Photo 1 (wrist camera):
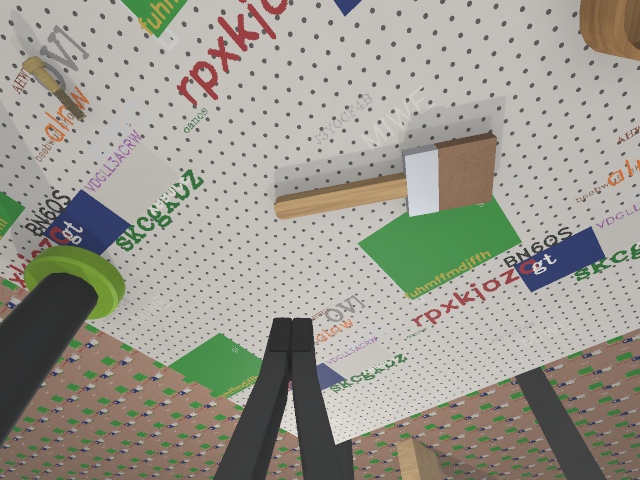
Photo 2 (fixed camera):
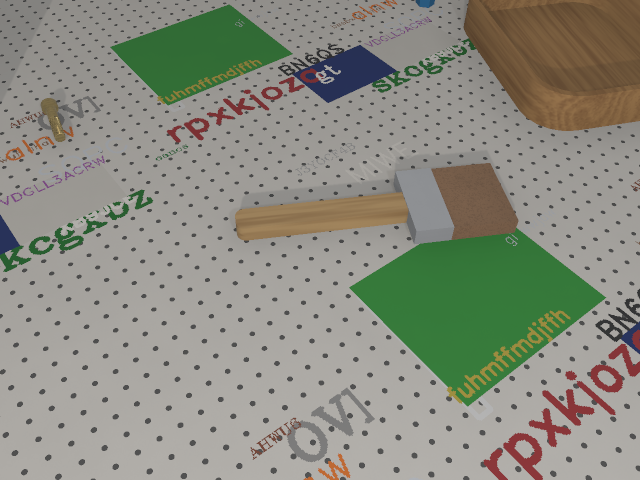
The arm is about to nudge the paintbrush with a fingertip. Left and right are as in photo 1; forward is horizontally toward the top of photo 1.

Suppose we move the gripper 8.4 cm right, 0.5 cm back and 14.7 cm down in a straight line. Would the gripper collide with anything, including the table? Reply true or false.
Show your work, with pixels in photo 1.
Path of the gripper's tip: (293, 334) to (419, 179)
Height above the table: 18.8 cm to 4.1 cm
Nothing is in the way.
Answer: false
